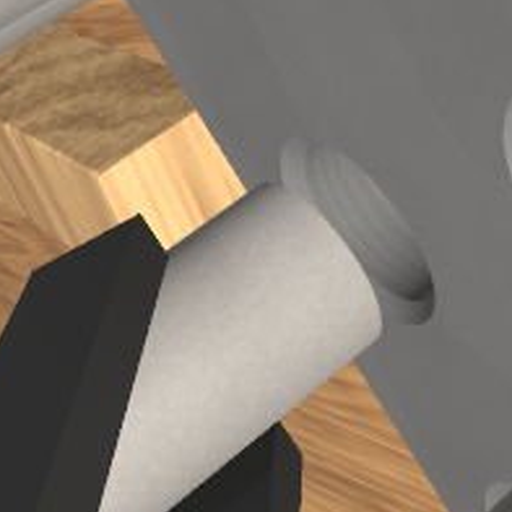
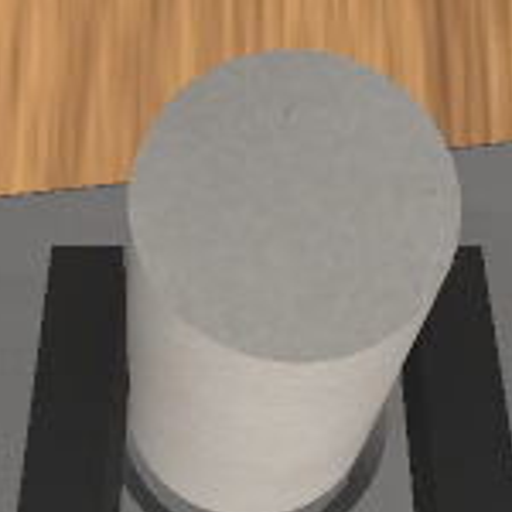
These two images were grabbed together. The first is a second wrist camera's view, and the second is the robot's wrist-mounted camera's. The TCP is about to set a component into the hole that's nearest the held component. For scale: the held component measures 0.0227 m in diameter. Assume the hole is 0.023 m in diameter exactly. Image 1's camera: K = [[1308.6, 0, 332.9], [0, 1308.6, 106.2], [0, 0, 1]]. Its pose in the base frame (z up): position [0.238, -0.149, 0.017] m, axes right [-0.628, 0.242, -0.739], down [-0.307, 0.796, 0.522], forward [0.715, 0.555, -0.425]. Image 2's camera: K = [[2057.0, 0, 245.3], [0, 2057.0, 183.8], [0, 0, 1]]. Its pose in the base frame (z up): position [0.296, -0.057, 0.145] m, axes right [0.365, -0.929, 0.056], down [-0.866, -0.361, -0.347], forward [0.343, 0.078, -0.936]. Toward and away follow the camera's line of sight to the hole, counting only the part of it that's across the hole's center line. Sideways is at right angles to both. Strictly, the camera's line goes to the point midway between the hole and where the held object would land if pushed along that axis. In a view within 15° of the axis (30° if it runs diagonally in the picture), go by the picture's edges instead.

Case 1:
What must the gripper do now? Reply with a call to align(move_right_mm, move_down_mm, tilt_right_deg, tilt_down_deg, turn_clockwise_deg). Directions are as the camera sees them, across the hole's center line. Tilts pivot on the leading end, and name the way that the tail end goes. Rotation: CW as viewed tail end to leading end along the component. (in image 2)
align(0.0, -0.1, 0, 0, 0)
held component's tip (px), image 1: (314, 263)
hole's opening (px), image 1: (354, 232)
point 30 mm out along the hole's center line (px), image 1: (153, 386)
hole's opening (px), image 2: (246, 411)
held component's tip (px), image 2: (249, 394)
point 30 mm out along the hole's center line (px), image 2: (266, 320)
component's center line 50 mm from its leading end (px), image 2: (293, 211)
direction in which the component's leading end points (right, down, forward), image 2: [-0.06, 0.35, 0.94]
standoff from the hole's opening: 6.4 mm
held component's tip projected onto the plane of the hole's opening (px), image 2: (245, 411)
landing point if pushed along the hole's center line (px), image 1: (355, 232)
